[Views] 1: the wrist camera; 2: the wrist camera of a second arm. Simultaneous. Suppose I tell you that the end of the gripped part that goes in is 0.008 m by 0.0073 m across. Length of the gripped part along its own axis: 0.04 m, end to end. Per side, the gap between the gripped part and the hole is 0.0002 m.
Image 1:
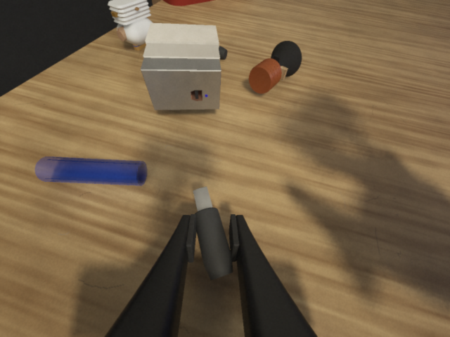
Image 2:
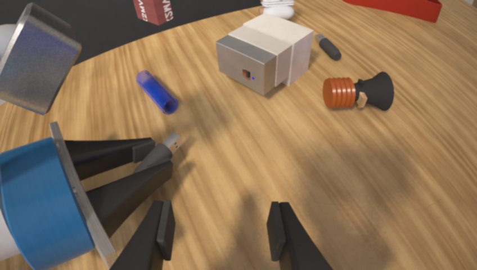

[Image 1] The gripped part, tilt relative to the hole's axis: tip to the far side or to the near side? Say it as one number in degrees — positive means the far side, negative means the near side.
1
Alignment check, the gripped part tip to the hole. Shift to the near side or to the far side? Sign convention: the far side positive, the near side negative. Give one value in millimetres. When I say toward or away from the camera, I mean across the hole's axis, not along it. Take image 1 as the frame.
-8.8
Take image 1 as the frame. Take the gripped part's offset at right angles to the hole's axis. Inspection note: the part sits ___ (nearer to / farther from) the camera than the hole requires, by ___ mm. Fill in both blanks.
Farther from, 8.8 mm
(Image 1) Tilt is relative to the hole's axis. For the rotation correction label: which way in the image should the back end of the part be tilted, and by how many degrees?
Left, 11°
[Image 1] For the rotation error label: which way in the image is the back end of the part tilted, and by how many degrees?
Right, 11°
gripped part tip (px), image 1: (200, 191)
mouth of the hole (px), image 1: (196, 95)
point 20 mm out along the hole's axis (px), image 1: (197, 115)
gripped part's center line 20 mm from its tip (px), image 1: (209, 228)
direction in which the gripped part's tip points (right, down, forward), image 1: [-0.30, -0.81, 0.50]
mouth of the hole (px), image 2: (246, 74)
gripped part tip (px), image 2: (177, 136)
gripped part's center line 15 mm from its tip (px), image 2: (162, 153)
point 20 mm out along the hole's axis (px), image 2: (227, 88)
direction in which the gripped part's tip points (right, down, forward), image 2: [0.52, -0.68, 0.52]
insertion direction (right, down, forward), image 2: [0.68, -0.60, 0.43]
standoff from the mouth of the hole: 68.7 mm
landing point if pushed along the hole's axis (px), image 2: (246, 83)
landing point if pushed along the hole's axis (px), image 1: (197, 106)
